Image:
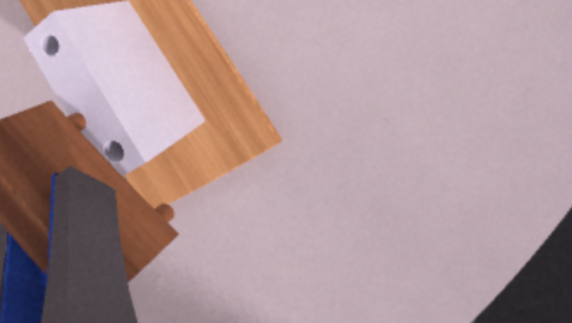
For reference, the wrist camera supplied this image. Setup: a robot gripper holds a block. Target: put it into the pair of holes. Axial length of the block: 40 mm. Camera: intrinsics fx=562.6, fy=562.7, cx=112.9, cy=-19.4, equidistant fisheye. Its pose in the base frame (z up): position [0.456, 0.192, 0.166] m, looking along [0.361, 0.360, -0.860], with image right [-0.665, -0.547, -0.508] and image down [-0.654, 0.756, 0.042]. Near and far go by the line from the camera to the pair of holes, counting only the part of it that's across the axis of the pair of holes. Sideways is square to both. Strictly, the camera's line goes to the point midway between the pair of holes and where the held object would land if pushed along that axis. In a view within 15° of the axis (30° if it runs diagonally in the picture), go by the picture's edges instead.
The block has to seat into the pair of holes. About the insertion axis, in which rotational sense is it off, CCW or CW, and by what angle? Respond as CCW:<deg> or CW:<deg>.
CCW:15
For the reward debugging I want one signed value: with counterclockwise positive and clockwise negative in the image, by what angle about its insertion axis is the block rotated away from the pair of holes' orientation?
15°
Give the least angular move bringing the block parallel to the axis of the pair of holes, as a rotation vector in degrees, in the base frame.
[2, 0, 0]
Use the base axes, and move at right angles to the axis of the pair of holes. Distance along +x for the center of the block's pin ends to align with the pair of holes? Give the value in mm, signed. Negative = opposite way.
20.5
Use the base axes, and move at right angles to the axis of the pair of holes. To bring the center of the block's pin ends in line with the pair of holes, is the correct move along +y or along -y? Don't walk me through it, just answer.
-y
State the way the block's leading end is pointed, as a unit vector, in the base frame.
[0.00, -0.04, -1.00]
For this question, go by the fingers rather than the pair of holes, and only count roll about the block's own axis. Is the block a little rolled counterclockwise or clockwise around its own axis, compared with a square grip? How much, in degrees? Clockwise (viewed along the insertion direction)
Counterclockwise, 12°
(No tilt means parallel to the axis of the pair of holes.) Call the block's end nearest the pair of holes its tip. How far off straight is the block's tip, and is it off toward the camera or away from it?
2°, toward the camera
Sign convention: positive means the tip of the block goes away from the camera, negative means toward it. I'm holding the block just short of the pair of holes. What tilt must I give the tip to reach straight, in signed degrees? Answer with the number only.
2
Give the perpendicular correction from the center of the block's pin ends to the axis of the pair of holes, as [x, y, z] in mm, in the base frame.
[20.5, -4.7, 0.0]
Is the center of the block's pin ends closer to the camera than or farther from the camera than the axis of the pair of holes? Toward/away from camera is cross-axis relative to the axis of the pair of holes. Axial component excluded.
Closer
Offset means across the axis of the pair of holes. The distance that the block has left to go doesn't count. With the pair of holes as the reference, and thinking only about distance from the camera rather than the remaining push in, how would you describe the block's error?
Closer to the camera than the target
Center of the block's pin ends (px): (122, 165)
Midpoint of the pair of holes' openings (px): (81, 98)
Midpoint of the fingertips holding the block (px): (55, 198)
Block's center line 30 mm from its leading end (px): (51, 210)
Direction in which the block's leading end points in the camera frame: [0.53, -0.07, 0.84]
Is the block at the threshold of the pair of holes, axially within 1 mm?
Yes
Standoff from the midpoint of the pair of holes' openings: 0.3 mm
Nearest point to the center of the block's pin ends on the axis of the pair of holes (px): (80, 98)
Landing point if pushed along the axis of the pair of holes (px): (122, 165)
